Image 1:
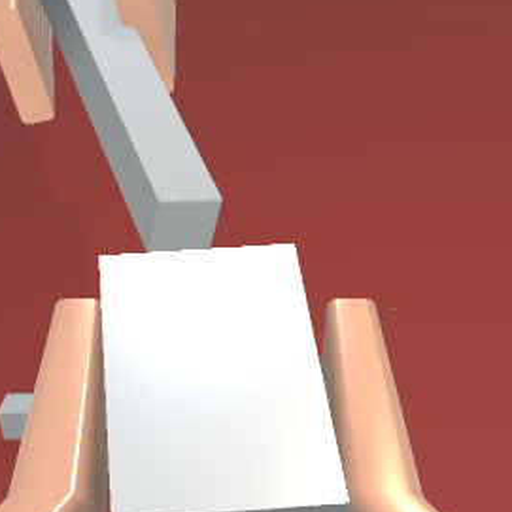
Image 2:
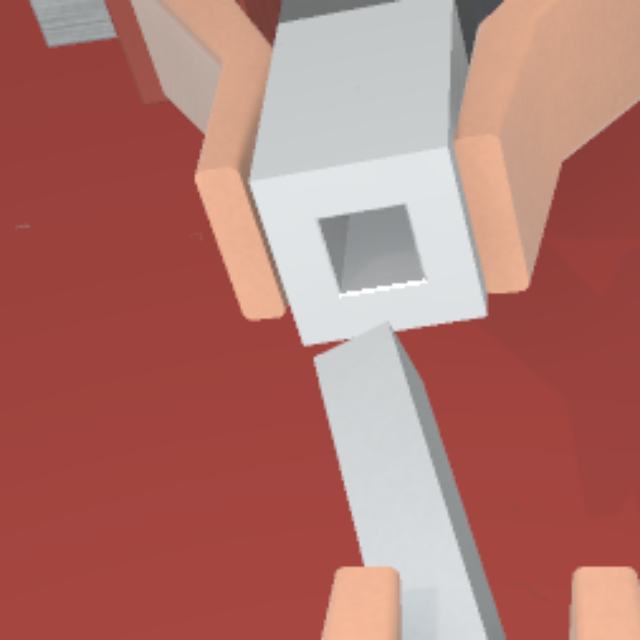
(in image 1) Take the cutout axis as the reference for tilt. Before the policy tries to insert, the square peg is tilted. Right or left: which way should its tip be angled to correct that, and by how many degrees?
Left, 12 degrees
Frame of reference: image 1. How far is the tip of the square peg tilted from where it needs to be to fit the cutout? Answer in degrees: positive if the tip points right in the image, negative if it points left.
+12°
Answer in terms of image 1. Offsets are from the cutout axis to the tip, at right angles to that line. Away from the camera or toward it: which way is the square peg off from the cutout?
away
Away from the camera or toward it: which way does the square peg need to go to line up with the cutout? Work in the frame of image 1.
toward
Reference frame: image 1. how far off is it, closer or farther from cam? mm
farther, 1.6 mm
